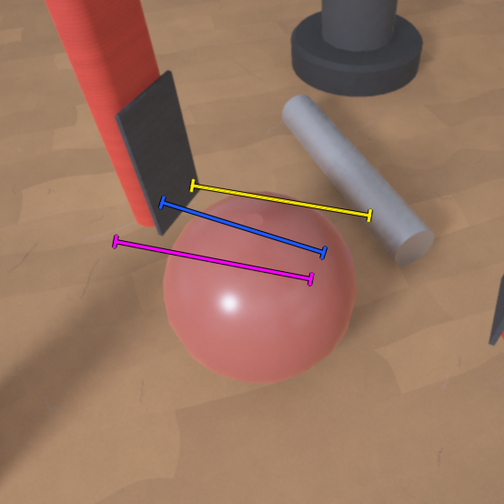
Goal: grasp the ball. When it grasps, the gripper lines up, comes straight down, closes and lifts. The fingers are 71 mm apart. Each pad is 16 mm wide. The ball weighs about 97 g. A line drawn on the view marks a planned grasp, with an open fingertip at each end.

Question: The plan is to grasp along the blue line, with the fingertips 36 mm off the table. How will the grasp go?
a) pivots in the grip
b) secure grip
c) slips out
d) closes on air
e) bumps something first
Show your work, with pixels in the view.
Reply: Open fingertips: [162, 202] and [323, 252]
Way in: a finger hits the ball at [317, 222].
Answer: e
